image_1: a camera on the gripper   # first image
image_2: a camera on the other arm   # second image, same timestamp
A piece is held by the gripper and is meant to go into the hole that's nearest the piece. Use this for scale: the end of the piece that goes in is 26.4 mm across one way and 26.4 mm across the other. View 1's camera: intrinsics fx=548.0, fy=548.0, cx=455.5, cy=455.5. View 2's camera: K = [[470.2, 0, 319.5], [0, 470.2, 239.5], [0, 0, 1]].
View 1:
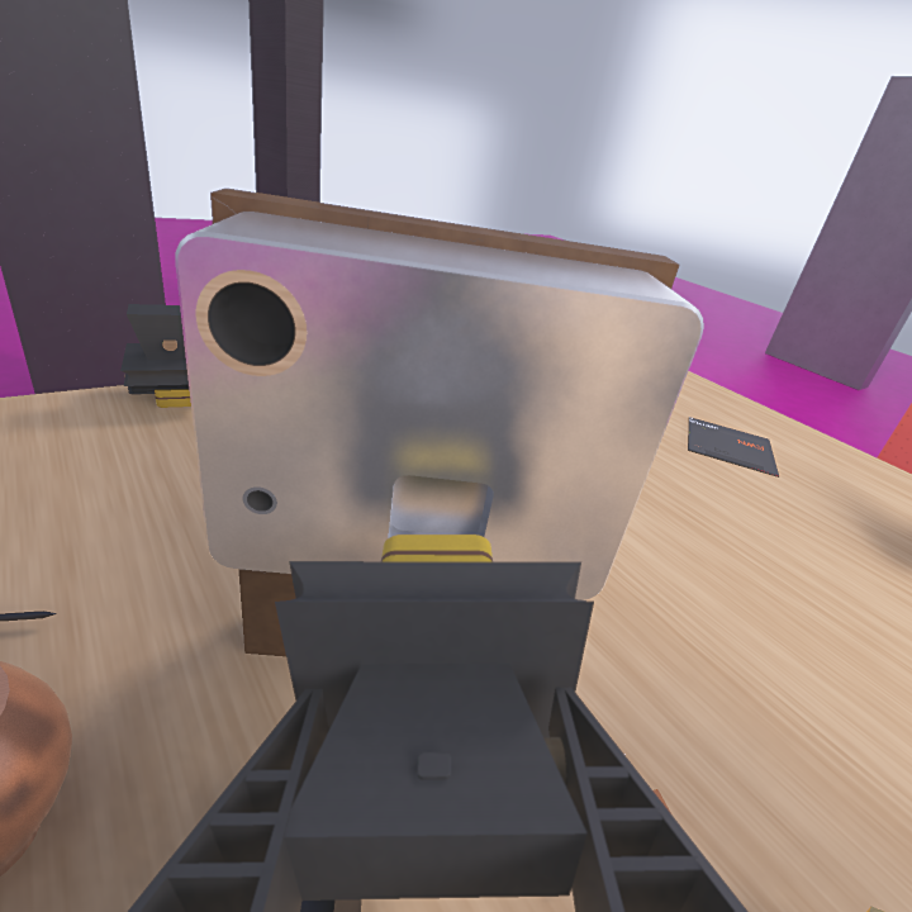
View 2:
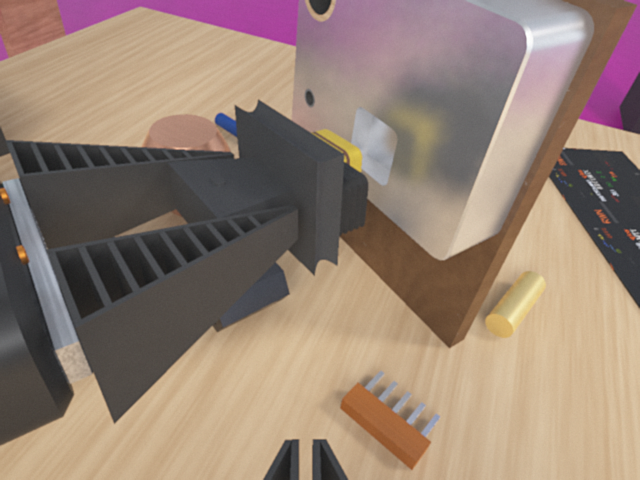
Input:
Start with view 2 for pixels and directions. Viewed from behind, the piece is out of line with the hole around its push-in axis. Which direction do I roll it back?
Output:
Clockwise
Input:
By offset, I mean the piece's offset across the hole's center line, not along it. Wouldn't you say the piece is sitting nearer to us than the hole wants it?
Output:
No
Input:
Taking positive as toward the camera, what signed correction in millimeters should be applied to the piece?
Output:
+3.2 mm
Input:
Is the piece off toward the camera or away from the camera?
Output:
away from the camera
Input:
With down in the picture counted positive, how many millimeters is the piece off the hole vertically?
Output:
4.2 mm
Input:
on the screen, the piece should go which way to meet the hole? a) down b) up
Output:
b
